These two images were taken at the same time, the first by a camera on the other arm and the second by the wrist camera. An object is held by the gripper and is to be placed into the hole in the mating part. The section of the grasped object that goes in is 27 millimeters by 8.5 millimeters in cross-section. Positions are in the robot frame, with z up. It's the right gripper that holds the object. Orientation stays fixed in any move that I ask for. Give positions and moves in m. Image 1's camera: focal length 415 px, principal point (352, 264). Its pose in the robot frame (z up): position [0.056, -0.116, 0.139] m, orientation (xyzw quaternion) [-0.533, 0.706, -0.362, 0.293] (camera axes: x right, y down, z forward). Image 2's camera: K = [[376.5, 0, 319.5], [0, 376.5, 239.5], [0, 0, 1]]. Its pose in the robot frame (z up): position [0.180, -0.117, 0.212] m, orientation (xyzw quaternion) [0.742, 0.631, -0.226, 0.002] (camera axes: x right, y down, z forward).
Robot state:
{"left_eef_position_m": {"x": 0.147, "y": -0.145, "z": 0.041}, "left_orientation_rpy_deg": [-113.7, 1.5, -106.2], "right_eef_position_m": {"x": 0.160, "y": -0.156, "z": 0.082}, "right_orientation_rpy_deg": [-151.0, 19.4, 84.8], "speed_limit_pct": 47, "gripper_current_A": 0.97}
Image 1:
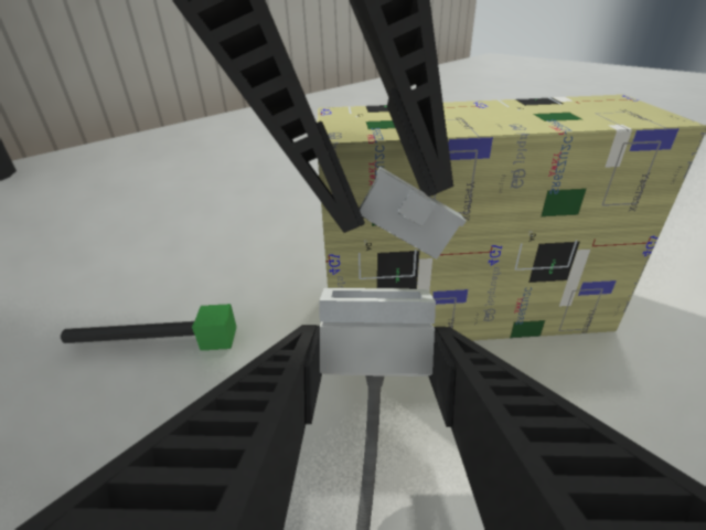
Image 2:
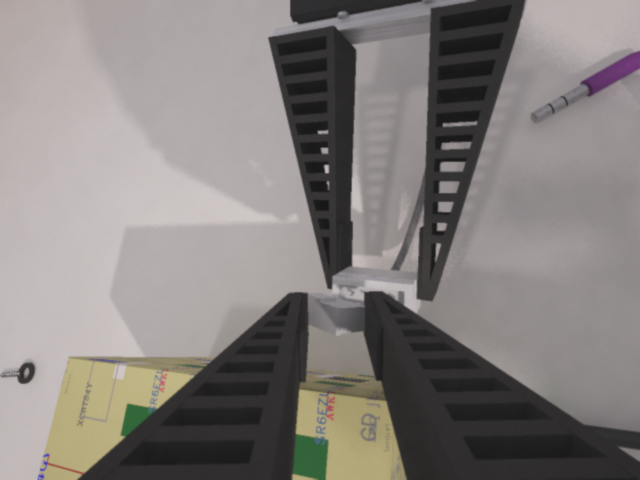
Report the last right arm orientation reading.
[-151.0, 19.4, 84.8]
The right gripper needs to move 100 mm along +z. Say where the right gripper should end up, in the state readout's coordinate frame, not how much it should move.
{"x": 0.160, "y": -0.156, "z": 0.182}
